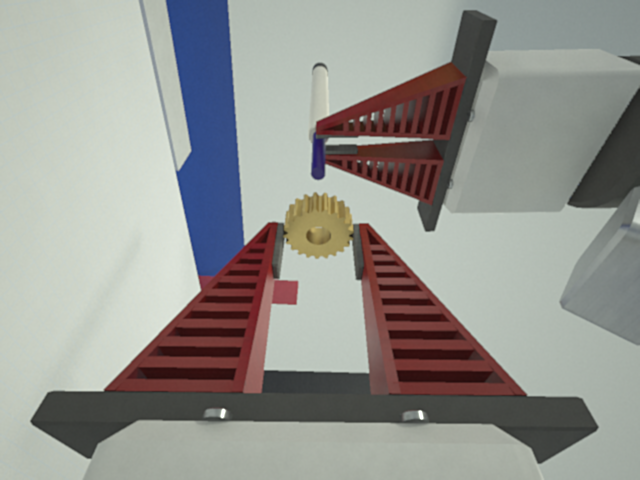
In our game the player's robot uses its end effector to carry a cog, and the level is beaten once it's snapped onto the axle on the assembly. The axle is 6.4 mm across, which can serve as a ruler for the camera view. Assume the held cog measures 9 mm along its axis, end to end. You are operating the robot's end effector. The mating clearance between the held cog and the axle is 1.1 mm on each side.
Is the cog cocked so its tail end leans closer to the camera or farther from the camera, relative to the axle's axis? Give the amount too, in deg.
2 degrees farther
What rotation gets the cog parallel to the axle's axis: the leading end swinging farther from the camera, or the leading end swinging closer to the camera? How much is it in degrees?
2 degrees farther
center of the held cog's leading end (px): (318, 218)
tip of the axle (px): (318, 174)
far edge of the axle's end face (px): (318, 179)
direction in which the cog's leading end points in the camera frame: [0.01, -0.71, 0.70]
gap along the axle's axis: 29 mm
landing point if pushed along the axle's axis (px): (319, 175)
